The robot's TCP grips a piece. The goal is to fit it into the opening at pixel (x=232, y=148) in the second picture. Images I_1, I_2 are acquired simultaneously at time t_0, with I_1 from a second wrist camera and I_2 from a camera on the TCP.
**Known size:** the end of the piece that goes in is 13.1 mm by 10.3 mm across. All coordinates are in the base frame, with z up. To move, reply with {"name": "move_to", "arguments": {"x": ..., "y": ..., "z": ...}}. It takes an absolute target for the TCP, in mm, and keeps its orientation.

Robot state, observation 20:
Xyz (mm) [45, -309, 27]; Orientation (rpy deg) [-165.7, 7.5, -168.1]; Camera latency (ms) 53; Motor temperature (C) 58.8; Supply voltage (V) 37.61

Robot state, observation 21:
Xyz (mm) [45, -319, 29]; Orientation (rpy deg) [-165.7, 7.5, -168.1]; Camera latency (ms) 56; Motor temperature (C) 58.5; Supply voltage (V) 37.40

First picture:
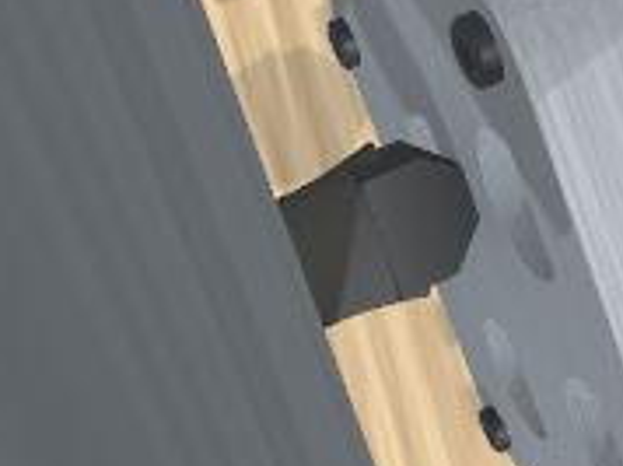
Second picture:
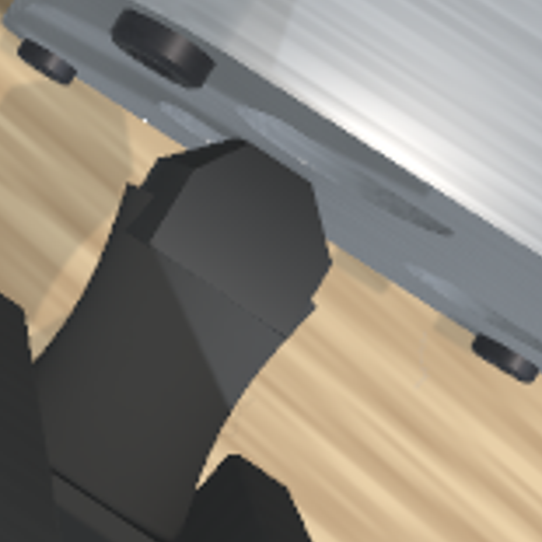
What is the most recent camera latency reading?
56 ms
